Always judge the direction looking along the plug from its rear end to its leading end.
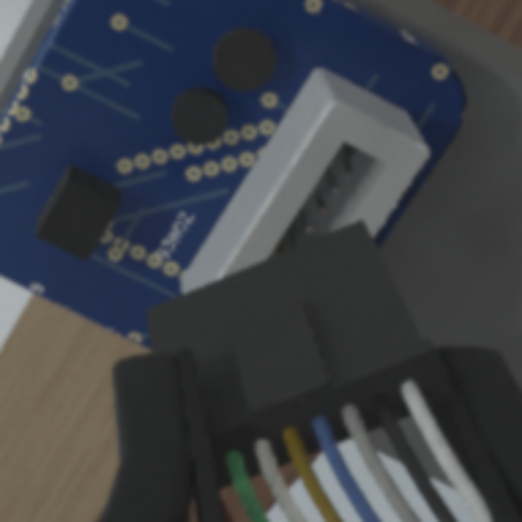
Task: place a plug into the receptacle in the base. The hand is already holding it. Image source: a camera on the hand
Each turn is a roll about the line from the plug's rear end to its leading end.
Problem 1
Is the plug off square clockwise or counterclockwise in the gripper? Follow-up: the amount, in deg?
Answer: Counterclockwise, 23.9°
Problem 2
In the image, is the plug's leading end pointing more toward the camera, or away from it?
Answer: Away
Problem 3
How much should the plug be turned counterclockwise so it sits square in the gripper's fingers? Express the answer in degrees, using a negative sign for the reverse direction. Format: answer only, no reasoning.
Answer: -23.9
